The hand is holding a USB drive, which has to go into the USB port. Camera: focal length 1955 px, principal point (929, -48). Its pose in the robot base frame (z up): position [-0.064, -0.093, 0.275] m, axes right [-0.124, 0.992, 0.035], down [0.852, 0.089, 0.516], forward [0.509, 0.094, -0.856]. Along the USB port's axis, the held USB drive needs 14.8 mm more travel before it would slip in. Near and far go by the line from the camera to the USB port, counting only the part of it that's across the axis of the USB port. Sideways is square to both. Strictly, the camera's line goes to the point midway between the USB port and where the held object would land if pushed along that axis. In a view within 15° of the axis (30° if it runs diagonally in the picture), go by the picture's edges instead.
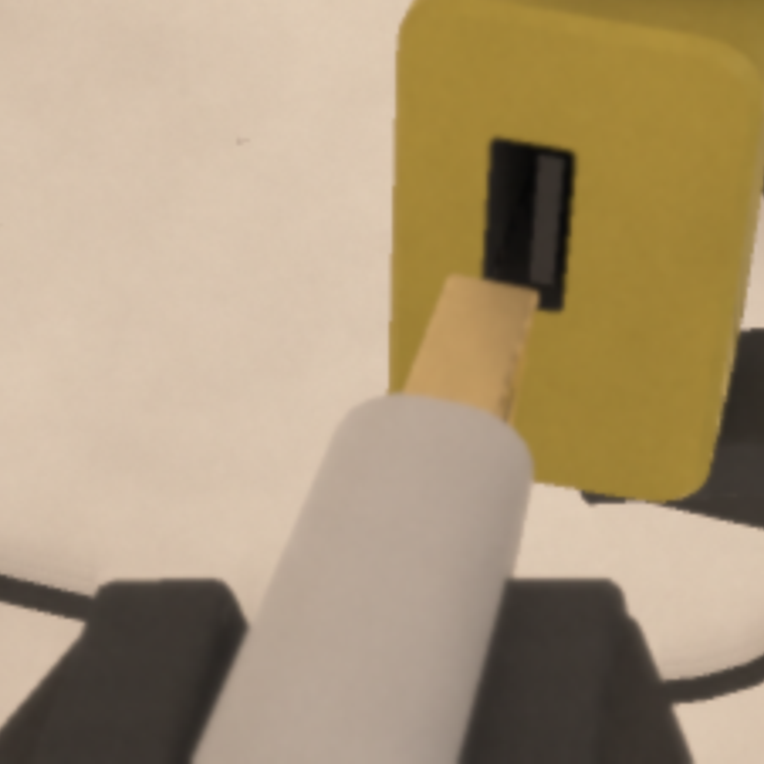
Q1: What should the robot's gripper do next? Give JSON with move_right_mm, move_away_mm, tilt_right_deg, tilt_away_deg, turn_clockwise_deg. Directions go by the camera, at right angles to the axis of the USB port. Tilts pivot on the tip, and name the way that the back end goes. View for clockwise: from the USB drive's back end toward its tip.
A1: {"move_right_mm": -0.2, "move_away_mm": 3.0, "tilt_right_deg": -1, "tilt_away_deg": 5, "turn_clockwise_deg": -4}

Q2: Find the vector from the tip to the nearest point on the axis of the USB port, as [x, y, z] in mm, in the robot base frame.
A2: [2.9, -1.0, -0.1]

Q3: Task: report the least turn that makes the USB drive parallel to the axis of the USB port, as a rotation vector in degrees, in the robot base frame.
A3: [2, 5, 0]

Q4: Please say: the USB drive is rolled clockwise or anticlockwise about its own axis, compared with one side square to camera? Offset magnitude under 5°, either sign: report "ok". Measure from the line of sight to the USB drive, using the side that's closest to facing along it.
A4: anticlockwise

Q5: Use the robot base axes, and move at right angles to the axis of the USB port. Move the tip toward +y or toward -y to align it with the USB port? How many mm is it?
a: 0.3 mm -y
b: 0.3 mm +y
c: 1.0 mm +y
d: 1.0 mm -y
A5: d

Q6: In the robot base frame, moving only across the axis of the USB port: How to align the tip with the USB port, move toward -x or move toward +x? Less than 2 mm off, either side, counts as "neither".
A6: +x

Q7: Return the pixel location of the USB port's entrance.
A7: (527, 227)

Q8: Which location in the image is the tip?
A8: (478, 373)

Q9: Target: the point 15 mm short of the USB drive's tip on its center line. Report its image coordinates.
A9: (403, 590)

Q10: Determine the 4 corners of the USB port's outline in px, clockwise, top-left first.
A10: (489, 135), (577, 150), (563, 314), (480, 300)

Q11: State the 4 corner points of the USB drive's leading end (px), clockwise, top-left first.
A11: (450, 270), (540, 289), (504, 470), (419, 453)

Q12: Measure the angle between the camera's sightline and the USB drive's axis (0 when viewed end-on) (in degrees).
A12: 41°

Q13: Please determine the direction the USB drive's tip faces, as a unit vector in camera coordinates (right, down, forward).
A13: [0.01, -0.45, 0.89]

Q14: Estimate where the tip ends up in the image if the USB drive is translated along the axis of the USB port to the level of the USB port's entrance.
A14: (545, 191)

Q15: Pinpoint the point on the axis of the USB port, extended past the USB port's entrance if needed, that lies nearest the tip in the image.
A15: (458, 410)
